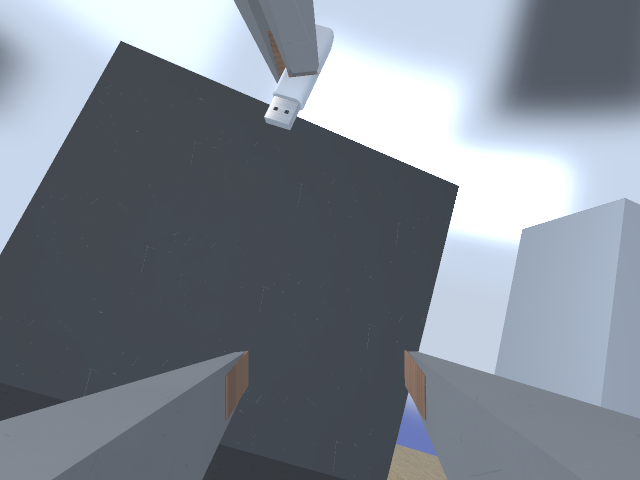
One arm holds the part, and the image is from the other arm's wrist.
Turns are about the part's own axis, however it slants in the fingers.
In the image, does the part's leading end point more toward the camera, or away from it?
toward
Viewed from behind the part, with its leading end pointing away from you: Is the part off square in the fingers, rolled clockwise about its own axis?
yes
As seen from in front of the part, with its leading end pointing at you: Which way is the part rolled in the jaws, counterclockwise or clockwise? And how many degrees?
counterclockwise, 21°
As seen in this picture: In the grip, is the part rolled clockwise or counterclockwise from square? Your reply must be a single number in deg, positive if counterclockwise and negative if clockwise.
21
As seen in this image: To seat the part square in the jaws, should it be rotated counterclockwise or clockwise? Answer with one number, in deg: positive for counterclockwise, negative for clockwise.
-21
